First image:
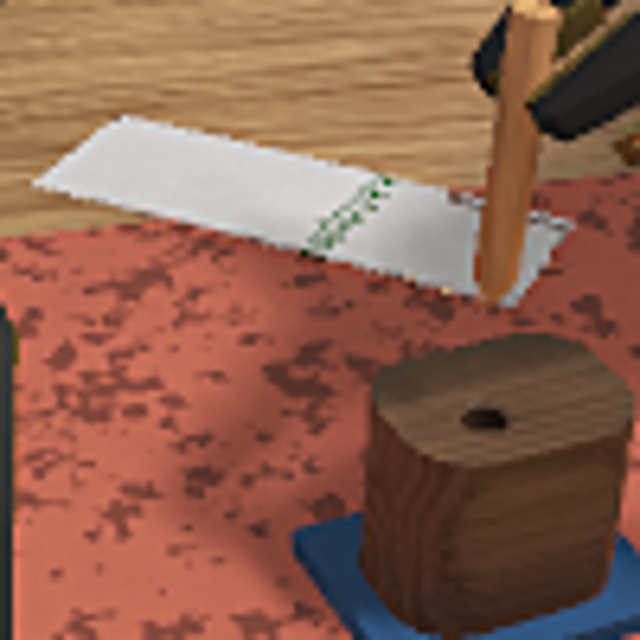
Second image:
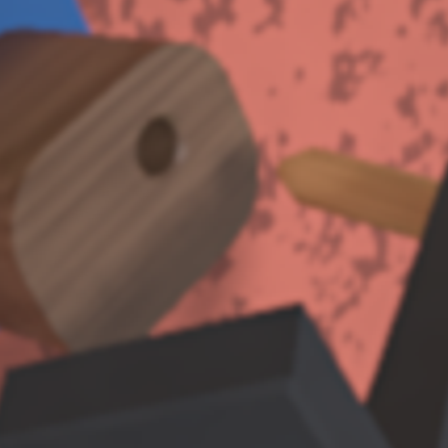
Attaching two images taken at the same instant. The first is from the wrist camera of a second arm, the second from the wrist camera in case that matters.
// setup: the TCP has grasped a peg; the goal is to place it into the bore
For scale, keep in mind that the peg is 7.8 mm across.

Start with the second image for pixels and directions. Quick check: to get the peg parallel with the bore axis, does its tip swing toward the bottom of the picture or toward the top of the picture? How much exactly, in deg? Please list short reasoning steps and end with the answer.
Tip at (285, 169)
20 mm back along its center line: (398, 201)
If it were straight, that would be at (405, 189)
The difference has a component of 12.8 px toward the bottom of the picture
At about 8.21 px/mm, that's 12.8 / 8.21 = 1.6 mm
Its rear end leans asin(1.6 / 20) = 5° that way, so its tip points toward the top of the picture
Final answer: 5° down
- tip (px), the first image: (491, 300)
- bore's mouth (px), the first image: (485, 416)
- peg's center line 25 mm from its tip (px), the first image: (513, 161)
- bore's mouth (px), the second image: (161, 147)
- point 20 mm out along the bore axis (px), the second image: (264, 164)
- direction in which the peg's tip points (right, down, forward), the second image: [-0.79, -0.22, 0.58]
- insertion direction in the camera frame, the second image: [-0.83, -0.15, 0.54]
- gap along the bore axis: 22.9 mm
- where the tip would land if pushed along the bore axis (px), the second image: (165, 149)
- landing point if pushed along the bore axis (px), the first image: (480, 415)
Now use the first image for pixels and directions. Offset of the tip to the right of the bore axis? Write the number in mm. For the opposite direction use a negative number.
-0.8
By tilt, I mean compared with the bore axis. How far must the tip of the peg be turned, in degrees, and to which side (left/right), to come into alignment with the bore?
4 degrees, right
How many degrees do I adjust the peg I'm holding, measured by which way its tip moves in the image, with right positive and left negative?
4°
